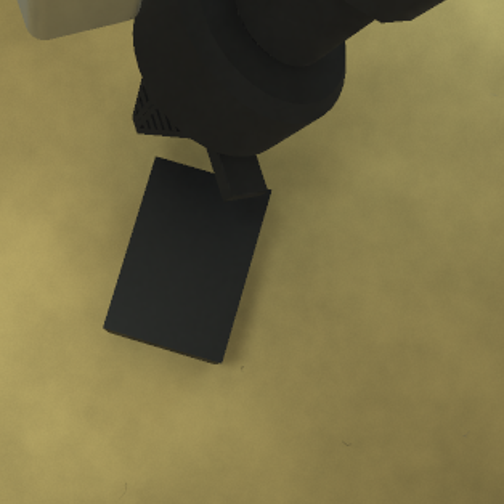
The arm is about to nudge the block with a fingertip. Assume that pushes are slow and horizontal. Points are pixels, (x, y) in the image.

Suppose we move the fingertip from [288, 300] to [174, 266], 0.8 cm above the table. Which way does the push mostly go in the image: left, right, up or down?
left

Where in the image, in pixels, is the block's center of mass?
[185, 265]

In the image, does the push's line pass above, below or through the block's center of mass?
Through it

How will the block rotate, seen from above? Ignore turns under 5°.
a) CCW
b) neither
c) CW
b
